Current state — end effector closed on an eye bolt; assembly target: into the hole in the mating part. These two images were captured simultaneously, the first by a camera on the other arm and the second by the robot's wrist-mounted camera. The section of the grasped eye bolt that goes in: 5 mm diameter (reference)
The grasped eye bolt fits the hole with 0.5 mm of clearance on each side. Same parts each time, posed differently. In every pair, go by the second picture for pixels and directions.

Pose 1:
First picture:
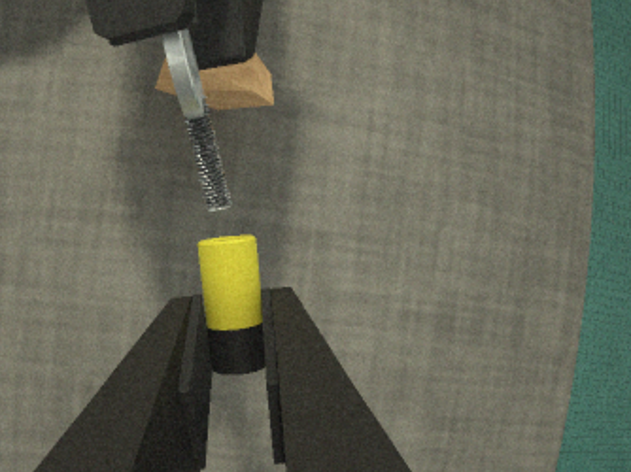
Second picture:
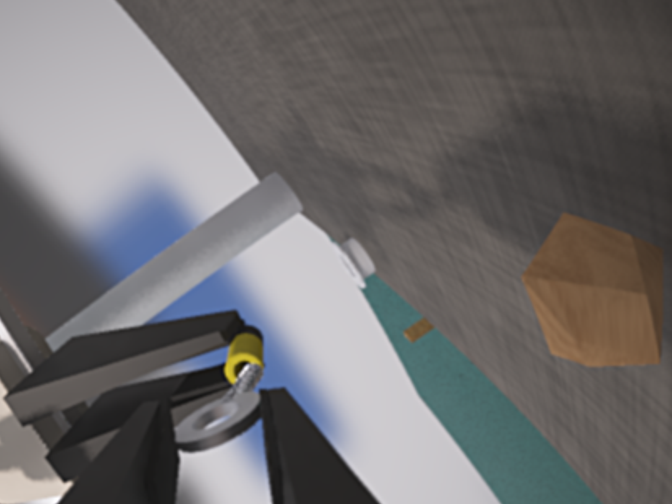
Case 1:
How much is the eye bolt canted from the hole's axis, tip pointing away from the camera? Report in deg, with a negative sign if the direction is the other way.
-1

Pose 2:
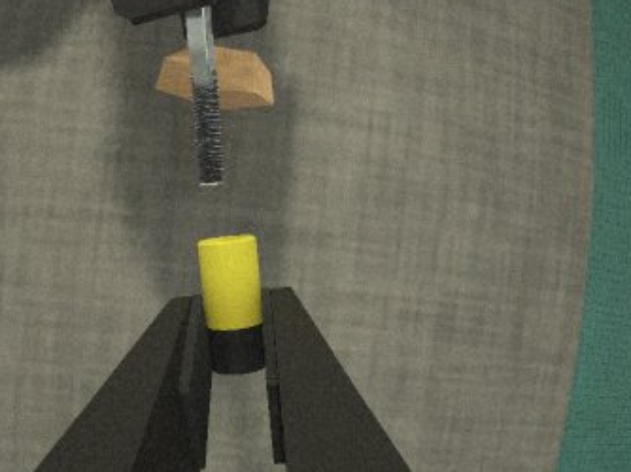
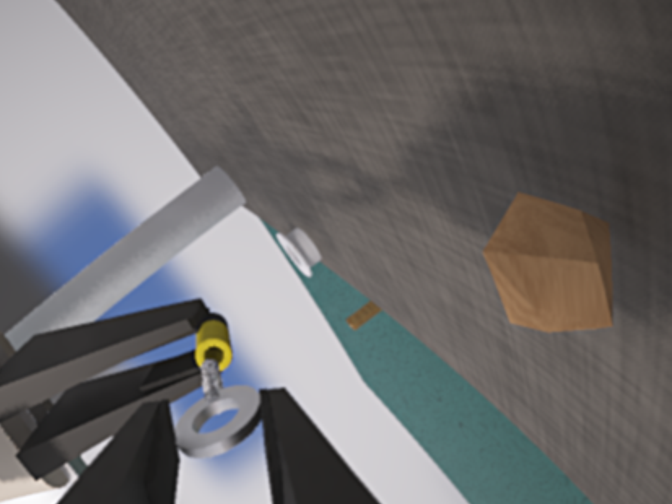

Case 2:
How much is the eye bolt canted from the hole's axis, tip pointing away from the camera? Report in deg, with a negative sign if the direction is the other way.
-1

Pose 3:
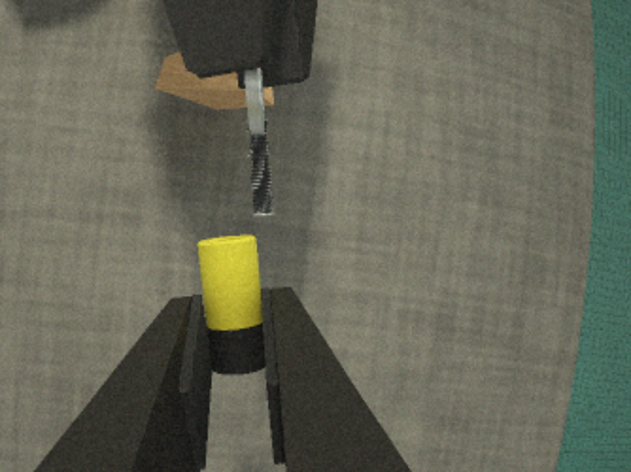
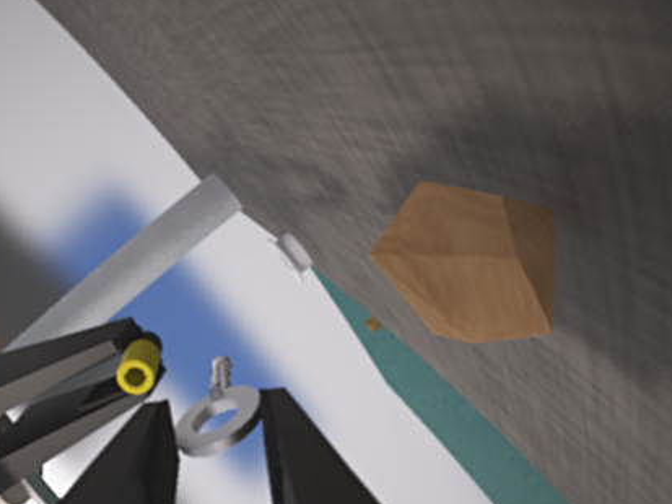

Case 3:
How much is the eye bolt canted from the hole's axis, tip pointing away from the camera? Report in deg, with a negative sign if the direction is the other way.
-4

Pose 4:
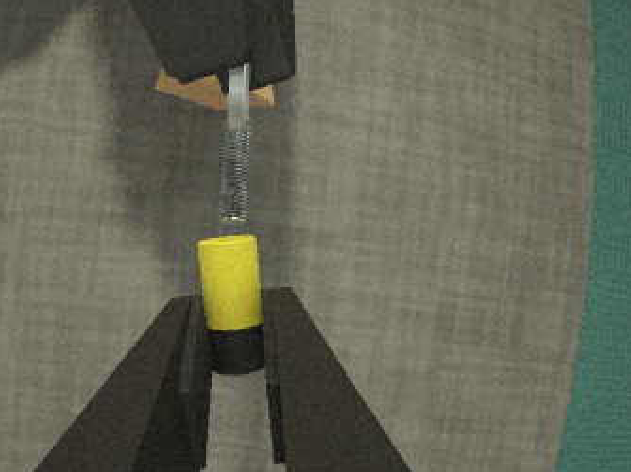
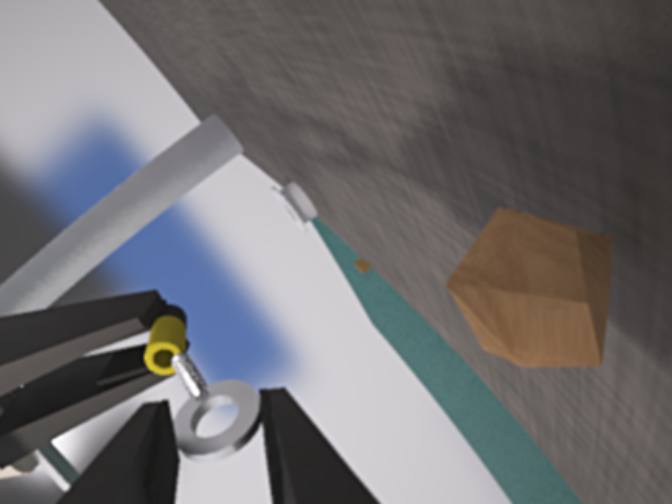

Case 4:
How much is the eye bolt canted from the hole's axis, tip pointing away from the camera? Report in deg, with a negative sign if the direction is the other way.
4

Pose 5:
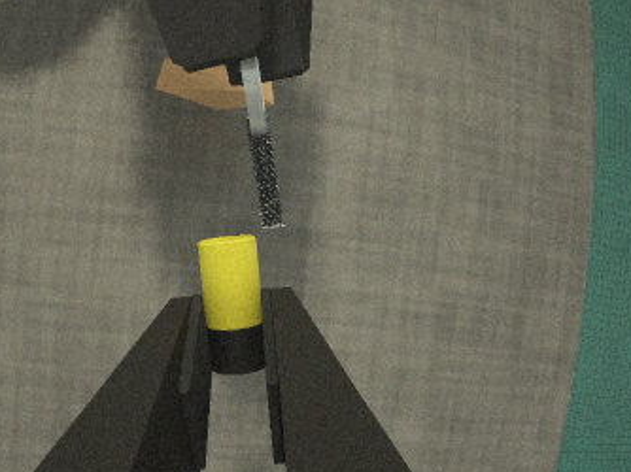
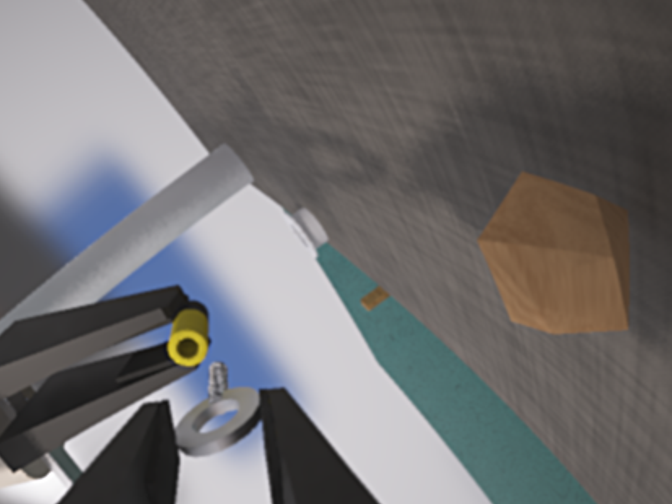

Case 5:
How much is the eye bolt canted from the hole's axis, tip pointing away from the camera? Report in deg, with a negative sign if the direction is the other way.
3
